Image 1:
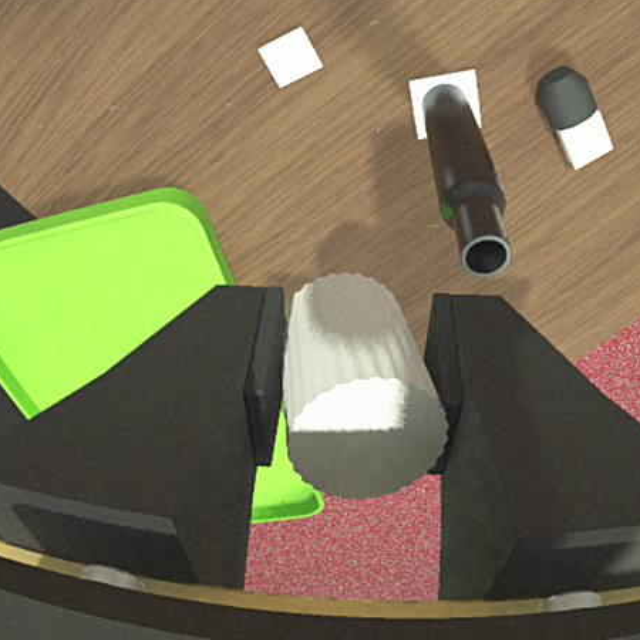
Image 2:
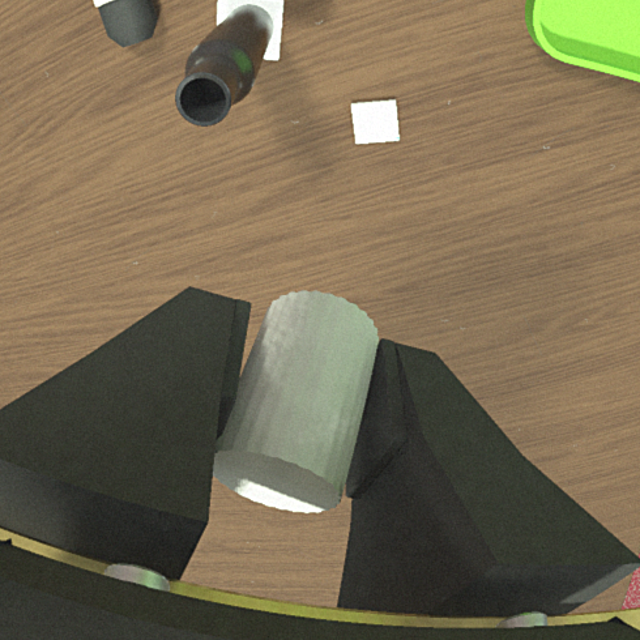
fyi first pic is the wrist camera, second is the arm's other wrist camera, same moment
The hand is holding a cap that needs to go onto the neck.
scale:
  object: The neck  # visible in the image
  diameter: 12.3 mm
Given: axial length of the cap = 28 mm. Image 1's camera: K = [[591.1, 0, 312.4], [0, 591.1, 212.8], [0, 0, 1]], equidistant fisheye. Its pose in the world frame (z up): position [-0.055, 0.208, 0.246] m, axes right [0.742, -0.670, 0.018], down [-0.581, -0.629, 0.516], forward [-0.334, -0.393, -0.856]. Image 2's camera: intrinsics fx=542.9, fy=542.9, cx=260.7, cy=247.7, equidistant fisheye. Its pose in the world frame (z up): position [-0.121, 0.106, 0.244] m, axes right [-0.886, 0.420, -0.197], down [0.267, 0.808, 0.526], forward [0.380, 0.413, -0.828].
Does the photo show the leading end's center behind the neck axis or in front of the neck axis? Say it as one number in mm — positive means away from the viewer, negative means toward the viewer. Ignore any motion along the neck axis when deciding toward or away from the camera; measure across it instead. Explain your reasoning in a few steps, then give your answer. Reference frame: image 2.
Image 2: leading end at (321,331), neck at (202,100)
Image 1: leading end at (341,327), neck at (486,257)
Let g be the gap along the axis, d the offset away from image 2's camera, and s the offset to the right in image 2
s ≈ 30.4 mm
In image 2 it looks 21.1 mm out along the axis: 0.35 g + 0.87 d - 0.35 s = 21.1
In image 1 it looks 5.3 mm out along the axis: 0.61 g - 0.76 d - 0.21 s = 5.3
Solving: g = 43.0 mm, d = 19.2 mm
=> 19.2
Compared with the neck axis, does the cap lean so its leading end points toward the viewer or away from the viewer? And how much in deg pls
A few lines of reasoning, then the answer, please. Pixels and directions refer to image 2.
Leading end at (321,331)
20 mm back along its center line: (288,436)
If it were straight, that would be at (320,426)
The difference has a component of 19.9 px away from the viewer
At about 4.51 px/mm, that's 19.9 / 4.51 = 4.4 mm
Its rear end leans asin(4.4 / 20) = 13° that way, so its leading end points toward the viewer
=> 13 deg toward
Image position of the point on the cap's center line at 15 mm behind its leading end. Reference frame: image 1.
(354,382)
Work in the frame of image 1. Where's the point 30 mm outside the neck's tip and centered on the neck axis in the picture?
(507,348)
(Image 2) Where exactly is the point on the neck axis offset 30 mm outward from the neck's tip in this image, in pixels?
(169,154)
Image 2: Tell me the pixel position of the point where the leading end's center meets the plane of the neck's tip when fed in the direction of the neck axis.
(320,206)
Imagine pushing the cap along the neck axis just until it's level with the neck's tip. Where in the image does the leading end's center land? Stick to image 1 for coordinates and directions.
(351,190)
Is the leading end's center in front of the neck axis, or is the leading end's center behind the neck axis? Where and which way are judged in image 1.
In front
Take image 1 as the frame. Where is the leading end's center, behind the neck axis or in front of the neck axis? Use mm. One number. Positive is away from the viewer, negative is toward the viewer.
-22.1
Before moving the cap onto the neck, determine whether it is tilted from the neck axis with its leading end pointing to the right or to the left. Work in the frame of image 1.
Left
